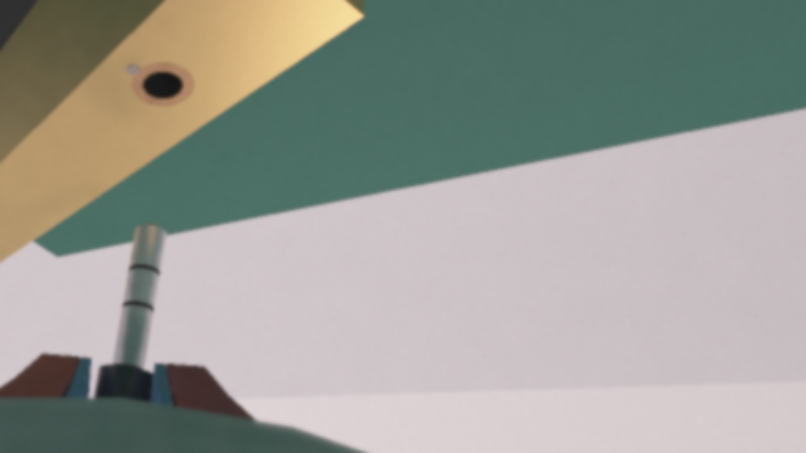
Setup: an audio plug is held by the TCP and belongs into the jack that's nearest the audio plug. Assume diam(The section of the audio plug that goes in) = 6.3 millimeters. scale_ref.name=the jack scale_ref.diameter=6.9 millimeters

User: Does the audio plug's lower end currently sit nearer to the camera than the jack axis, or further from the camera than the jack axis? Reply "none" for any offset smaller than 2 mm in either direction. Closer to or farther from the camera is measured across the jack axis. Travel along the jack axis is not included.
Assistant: Further

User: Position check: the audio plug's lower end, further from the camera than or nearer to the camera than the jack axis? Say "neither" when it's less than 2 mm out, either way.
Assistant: Further

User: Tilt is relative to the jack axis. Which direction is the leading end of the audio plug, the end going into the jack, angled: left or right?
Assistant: right

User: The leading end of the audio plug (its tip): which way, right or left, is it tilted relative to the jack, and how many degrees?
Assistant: Right, 4°

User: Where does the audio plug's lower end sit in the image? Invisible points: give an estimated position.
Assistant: (151, 228)

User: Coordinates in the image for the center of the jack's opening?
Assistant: (162, 85)

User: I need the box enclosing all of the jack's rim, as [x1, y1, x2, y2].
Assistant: [142, 70, 183, 99]

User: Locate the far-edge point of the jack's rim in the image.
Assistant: (161, 98)

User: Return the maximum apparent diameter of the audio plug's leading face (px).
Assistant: 22 px

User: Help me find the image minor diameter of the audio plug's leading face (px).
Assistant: 10 px

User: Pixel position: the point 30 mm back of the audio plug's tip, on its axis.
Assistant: (127, 372)

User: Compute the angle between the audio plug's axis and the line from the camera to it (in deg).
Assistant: 64°

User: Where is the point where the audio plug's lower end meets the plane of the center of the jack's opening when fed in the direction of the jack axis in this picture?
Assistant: (157, 160)
